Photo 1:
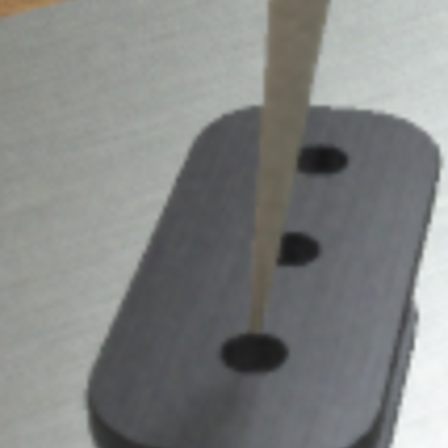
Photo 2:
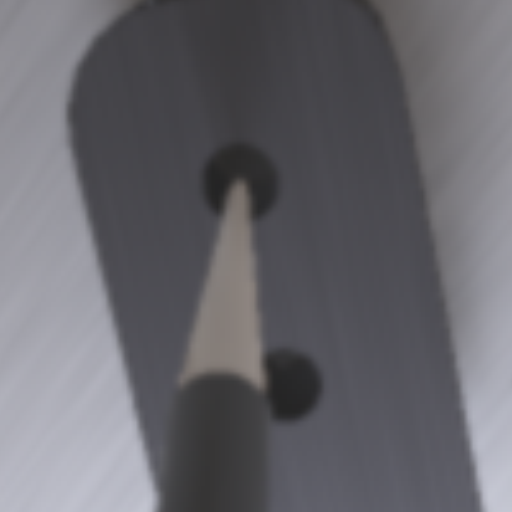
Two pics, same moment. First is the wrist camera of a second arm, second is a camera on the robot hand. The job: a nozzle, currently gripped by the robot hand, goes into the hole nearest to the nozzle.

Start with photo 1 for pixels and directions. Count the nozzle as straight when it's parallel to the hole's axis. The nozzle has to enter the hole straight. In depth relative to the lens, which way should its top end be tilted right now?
Toward the lens

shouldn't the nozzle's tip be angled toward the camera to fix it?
no

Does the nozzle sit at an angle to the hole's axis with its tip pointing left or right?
Left

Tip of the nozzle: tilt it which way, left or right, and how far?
5.4° to the right
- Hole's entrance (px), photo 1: (254, 353)
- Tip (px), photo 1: (255, 331)
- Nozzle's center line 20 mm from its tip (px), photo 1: (280, 143)
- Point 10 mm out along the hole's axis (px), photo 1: (257, 275)
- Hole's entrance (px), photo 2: (240, 183)
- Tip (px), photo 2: (239, 189)
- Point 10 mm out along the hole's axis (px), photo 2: (235, 199)
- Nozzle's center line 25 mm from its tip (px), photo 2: (229, 305)
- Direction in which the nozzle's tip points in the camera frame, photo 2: [0.01, -0.59, 0.81]
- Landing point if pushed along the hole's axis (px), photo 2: (240, 184)
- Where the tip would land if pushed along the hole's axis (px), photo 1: (254, 352)

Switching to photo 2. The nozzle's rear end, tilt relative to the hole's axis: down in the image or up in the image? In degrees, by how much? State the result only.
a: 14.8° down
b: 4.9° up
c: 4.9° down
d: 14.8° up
a

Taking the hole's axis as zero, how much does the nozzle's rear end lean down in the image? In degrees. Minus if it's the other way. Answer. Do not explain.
+14.8
